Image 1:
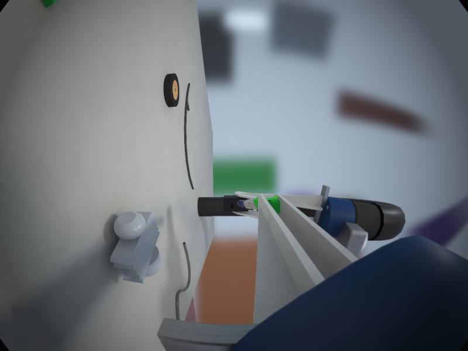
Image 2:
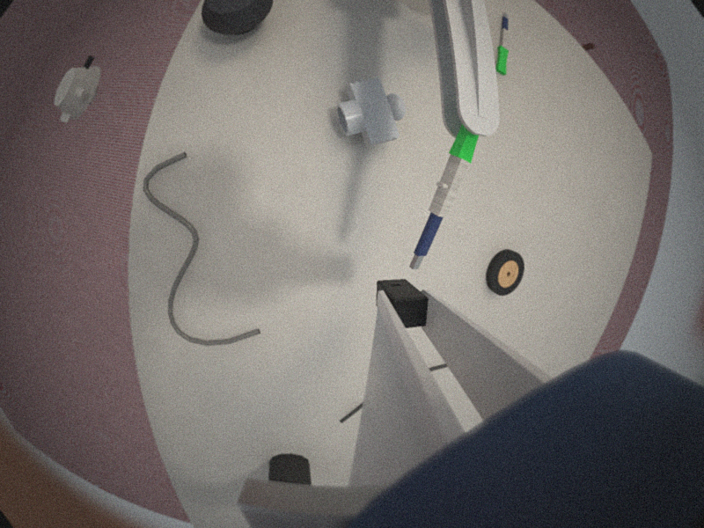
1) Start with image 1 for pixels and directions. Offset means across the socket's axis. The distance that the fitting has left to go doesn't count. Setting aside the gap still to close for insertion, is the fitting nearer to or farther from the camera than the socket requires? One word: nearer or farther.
nearer
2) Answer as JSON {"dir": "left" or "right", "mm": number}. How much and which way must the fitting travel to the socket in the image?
{"dir": "left", "mm": 7.8}
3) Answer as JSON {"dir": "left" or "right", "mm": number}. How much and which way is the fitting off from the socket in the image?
{"dir": "right", "mm": 7.8}
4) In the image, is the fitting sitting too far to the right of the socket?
Yes
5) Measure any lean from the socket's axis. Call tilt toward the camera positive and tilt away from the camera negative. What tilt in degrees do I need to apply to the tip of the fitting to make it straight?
+15°
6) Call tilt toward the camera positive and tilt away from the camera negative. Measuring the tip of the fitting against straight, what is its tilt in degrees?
-15°
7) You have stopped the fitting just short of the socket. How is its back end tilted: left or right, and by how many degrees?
Right, 16°
